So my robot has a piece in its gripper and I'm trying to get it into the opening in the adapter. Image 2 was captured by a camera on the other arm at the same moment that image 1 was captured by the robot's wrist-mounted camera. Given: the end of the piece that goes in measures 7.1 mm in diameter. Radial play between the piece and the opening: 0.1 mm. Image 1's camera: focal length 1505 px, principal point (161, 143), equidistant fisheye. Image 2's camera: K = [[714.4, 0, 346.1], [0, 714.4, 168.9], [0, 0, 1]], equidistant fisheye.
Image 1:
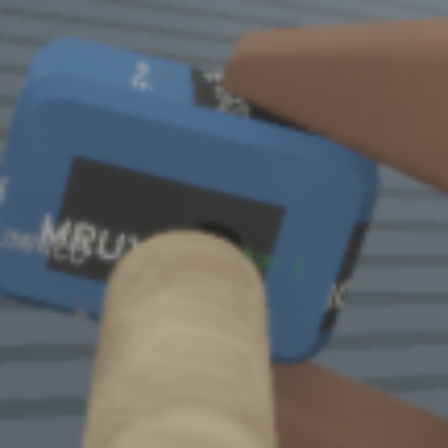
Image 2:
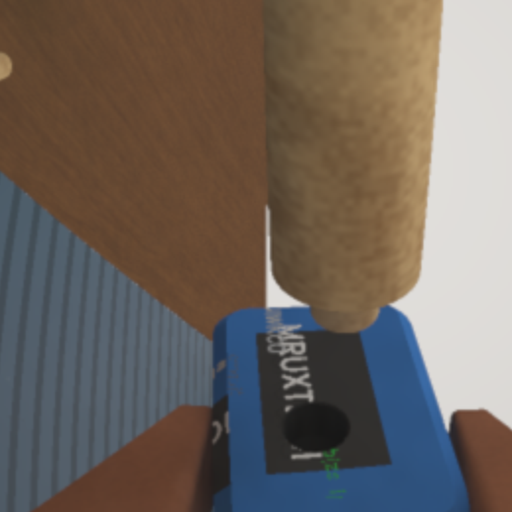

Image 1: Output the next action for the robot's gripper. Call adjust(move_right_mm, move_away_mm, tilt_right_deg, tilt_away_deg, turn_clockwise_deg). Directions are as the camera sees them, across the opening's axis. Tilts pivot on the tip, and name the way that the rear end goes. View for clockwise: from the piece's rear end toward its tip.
adjust(2.3, 4.0, 1, -1, 0)
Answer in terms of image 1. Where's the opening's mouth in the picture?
(208, 256)
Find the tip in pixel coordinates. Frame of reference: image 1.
(186, 276)
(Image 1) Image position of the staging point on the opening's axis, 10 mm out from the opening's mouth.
(210, 296)
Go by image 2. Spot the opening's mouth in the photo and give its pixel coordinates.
(315, 426)
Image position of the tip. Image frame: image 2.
(344, 312)
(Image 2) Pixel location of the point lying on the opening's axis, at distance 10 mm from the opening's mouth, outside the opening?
(316, 363)
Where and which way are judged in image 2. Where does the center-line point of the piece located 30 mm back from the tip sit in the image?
(352, 29)
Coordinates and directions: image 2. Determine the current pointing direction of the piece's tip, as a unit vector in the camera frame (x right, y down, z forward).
[-0.02, 0.89, 0.46]
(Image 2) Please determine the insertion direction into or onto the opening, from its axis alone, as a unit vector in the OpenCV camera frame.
[-0.04, 0.88, 0.47]
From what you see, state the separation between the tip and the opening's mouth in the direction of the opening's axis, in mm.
14 mm
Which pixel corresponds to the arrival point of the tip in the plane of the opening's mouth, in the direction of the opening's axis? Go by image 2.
(339, 403)
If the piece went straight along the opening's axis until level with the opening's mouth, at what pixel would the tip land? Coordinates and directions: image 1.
(186, 222)
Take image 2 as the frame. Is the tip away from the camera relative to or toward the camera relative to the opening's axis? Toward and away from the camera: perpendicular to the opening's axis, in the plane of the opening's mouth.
away
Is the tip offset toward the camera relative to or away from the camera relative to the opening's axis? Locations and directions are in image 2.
away
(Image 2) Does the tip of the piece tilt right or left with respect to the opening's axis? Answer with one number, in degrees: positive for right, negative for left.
1
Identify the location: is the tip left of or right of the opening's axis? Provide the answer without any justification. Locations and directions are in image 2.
right
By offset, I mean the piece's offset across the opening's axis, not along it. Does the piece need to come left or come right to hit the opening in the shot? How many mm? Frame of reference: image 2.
Left, 3 mm
